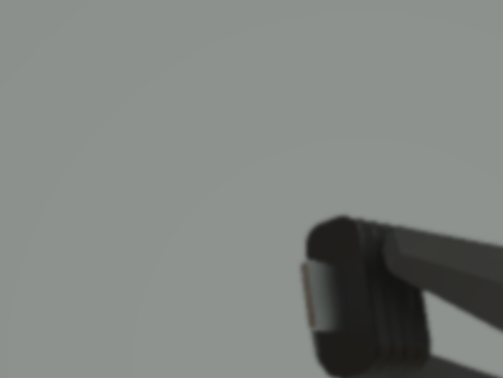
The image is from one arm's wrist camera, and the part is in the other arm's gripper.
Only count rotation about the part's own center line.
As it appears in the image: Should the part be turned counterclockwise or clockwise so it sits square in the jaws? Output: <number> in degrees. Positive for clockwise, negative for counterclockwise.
-29.8
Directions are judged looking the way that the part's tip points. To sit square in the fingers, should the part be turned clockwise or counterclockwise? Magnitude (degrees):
clockwise, 29.8°
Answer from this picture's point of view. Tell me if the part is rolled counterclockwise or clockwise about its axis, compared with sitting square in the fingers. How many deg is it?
clockwise, 29.8°
